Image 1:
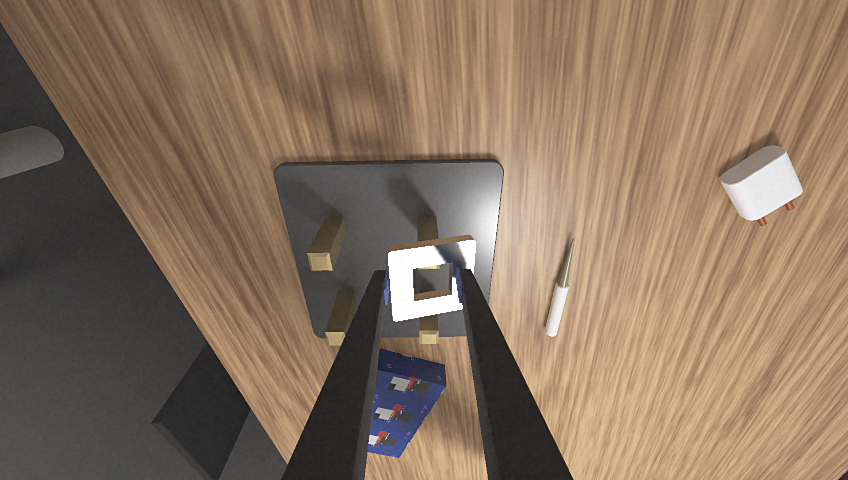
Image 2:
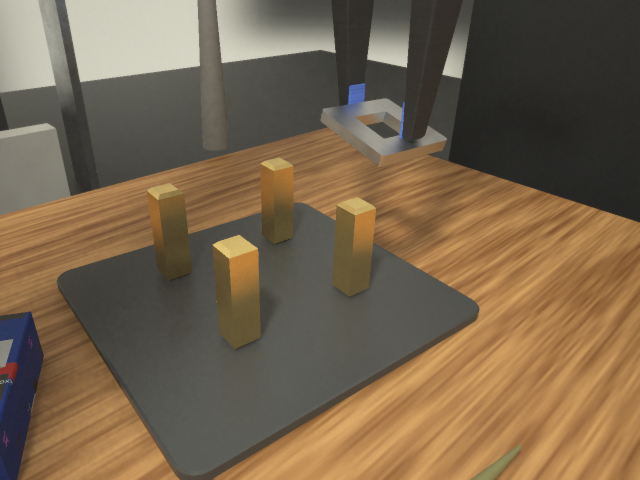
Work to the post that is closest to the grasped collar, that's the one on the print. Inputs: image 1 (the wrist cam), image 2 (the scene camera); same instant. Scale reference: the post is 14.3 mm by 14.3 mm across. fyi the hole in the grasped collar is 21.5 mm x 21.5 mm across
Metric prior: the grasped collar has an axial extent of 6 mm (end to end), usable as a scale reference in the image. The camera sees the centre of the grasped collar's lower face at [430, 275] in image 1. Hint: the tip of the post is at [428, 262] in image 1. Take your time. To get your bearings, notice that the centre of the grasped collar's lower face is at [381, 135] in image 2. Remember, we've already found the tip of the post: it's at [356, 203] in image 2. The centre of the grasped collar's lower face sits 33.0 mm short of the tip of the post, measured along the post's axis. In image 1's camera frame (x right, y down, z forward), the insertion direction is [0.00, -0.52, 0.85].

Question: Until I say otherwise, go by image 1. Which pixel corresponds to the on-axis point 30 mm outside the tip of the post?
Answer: [430, 292]
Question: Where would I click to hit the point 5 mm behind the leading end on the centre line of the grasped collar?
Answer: [432, 281]
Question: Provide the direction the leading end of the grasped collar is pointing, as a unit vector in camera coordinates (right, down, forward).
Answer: [-0.24, -0.49, 0.84]
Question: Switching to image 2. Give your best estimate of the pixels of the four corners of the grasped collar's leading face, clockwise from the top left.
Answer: [318, 120], [383, 108], [444, 150], [379, 167]
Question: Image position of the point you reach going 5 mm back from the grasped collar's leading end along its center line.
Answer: [384, 126]
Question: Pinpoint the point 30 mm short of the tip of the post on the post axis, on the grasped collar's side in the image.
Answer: [360, 146]
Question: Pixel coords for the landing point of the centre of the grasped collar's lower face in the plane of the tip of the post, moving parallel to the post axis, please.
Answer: [376, 196]
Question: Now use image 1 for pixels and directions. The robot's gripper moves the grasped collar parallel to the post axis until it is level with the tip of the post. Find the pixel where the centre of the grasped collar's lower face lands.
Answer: [428, 243]
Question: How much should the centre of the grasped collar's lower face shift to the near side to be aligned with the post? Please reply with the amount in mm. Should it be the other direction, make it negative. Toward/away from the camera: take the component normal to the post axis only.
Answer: -13.8
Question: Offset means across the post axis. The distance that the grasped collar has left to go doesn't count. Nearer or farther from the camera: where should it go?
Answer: farther
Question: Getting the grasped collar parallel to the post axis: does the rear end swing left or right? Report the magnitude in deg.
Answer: left, 14°
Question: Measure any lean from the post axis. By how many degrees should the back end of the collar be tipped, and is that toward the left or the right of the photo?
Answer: 14°, toward the left.
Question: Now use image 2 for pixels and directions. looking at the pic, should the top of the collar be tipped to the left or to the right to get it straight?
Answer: left
